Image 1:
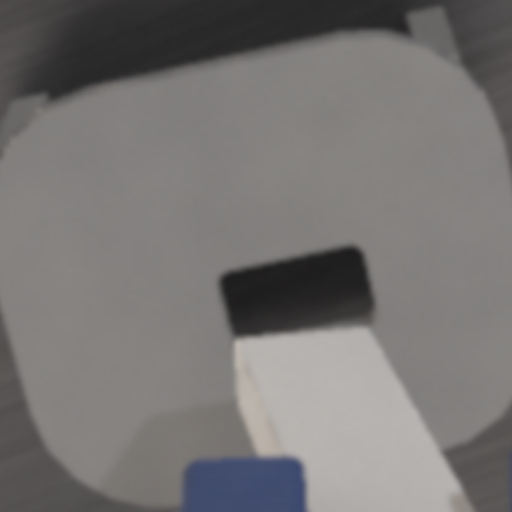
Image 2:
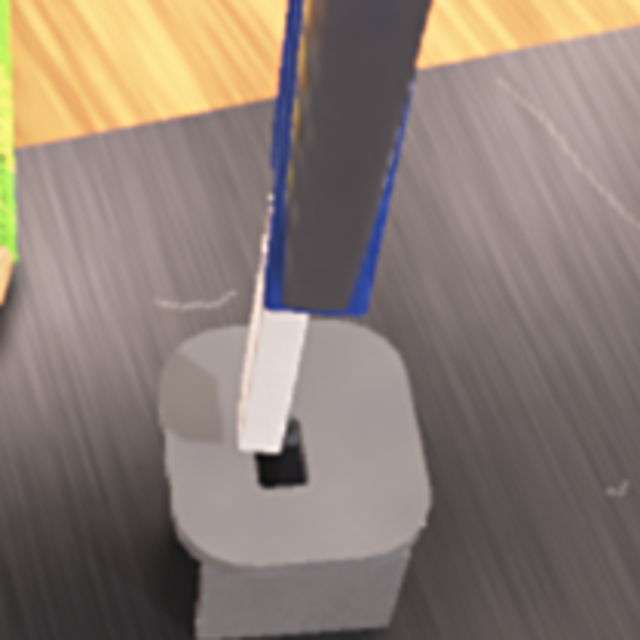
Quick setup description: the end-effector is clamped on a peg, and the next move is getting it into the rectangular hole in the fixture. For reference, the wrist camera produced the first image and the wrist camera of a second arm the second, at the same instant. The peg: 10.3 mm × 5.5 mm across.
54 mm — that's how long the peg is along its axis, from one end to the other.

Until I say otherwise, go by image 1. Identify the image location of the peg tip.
(303, 366)
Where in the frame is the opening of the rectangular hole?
(297, 299)
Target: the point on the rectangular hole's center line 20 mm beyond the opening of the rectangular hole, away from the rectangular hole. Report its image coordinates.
(302, 391)
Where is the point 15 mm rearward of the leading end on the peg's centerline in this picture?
(336, 434)
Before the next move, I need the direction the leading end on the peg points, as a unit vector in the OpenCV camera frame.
[-0.17, -0.35, 0.92]
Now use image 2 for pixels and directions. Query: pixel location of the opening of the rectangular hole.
(279, 452)
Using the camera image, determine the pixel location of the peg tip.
(260, 417)
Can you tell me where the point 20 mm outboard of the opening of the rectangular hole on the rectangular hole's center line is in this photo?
(295, 342)
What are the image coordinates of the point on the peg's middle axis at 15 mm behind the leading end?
(274, 344)
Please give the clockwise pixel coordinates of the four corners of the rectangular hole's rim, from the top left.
(248, 420), (299, 416), (310, 485), (259, 489)
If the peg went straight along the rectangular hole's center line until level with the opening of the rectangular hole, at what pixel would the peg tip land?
(256, 452)
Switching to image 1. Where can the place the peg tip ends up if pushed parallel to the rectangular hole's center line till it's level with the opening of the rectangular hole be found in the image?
(302, 336)
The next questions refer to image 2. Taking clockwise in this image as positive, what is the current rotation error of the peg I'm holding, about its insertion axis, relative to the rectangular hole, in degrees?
+10°
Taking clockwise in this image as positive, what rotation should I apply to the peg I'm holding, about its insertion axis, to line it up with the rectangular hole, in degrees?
-10°
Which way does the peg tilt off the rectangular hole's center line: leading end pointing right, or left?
Left
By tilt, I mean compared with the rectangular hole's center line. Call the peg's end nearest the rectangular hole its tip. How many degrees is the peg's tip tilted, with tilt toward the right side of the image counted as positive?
-2°
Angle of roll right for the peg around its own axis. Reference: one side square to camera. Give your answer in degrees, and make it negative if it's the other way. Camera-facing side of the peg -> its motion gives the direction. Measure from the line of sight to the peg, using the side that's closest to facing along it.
6
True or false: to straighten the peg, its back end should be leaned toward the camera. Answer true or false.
false
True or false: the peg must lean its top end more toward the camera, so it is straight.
False
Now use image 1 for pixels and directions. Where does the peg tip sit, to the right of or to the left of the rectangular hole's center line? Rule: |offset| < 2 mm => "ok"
ok
